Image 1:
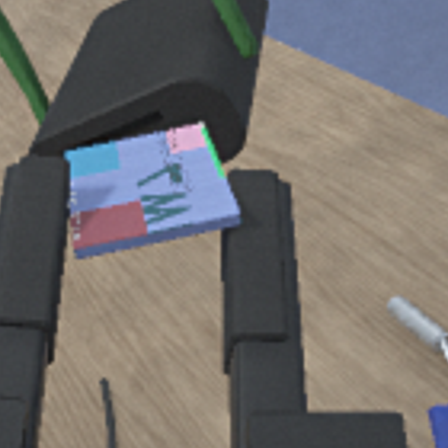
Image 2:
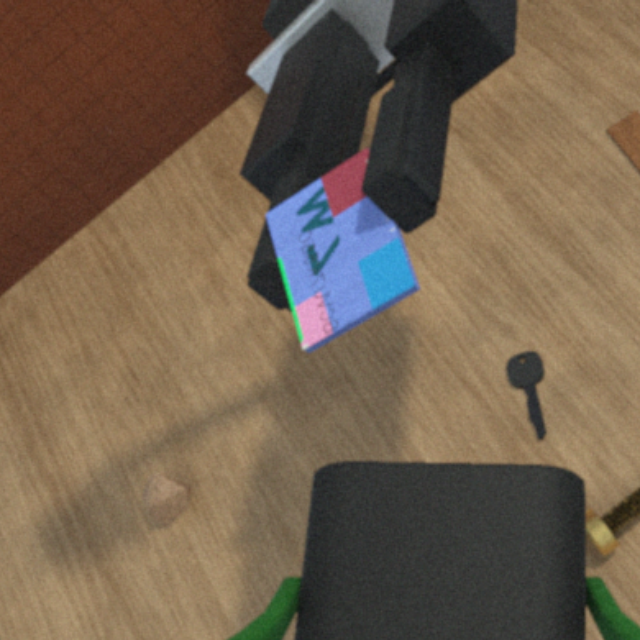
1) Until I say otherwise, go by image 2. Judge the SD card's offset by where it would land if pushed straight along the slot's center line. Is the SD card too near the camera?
Yes
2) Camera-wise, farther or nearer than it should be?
Nearer
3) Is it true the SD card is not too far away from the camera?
Yes
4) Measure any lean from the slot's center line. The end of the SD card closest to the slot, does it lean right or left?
It leans right.
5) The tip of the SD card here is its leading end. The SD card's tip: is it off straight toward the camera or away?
Toward, by 3°.
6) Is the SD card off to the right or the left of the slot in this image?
The left
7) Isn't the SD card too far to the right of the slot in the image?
No
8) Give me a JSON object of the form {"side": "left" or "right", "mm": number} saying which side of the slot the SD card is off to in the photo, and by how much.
{"side": "left", "mm": 19.2}
